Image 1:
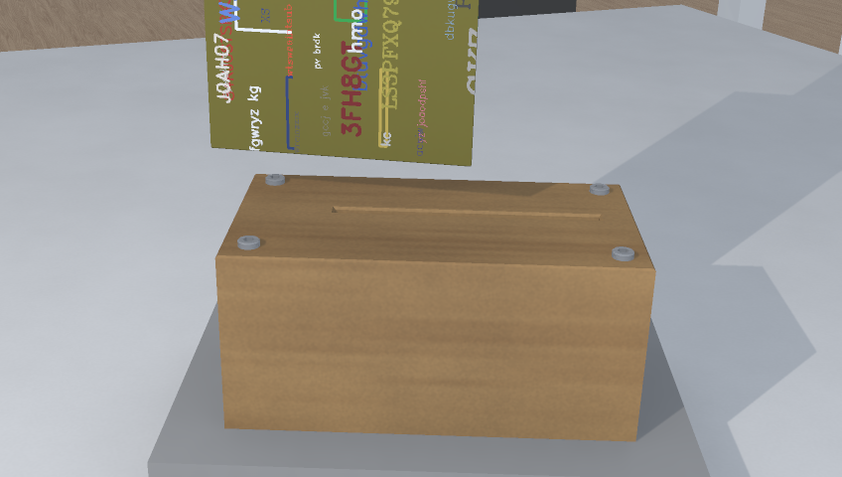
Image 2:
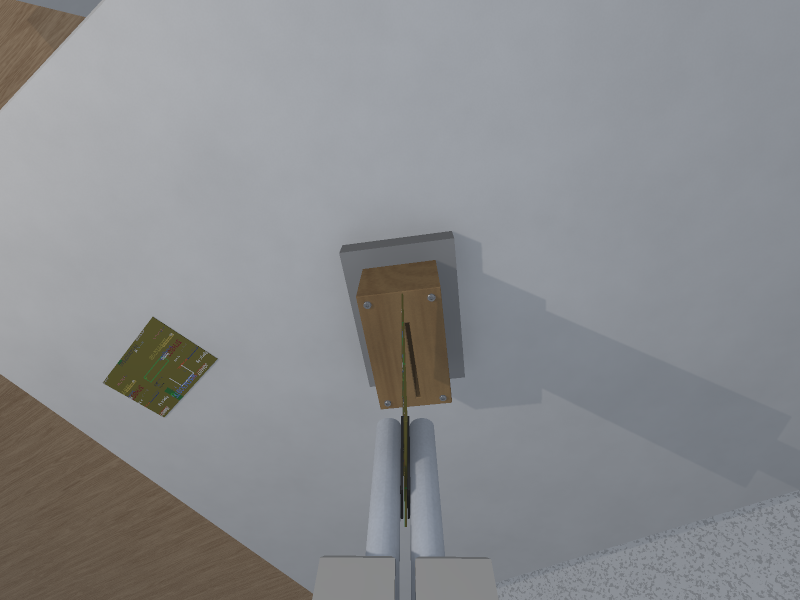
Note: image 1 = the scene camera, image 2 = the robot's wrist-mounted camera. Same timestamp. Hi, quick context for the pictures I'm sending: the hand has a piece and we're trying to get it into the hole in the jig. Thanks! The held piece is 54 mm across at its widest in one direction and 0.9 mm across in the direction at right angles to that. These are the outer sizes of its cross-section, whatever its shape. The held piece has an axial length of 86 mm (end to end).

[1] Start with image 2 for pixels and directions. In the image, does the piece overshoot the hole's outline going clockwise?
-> Yes.
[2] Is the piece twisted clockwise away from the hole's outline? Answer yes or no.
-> Yes
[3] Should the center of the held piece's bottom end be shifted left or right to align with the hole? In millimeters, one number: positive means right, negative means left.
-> 5.9
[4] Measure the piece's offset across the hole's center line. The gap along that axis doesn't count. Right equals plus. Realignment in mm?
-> 5.9 mm
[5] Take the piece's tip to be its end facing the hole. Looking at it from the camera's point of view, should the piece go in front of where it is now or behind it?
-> behind
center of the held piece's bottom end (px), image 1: [339, 156]
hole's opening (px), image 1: [467, 213]
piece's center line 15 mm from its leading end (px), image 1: [339, 84]
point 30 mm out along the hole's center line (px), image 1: [473, 73]
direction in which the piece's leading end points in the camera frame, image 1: [-0.03, 0.93, 0.37]
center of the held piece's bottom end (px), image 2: [402, 338]
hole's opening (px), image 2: [413, 362]
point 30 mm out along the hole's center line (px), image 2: [414, 397]
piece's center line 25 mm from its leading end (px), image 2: [403, 367]
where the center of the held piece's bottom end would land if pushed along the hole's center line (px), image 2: [402, 325]
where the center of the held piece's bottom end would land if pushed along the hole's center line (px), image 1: [339, 214]
